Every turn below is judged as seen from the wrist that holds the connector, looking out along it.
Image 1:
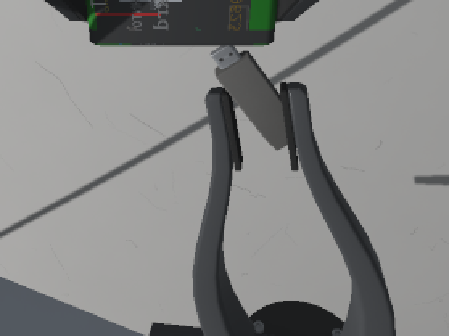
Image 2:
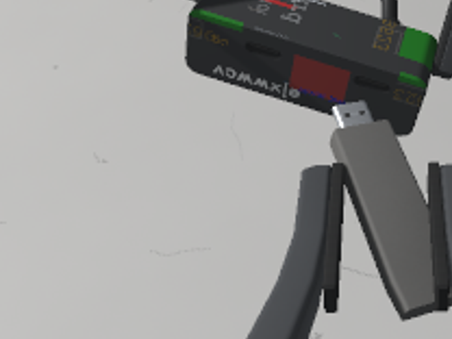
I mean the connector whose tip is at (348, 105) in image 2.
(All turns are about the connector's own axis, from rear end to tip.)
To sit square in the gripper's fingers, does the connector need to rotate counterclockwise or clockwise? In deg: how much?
counterclockwise, 14°
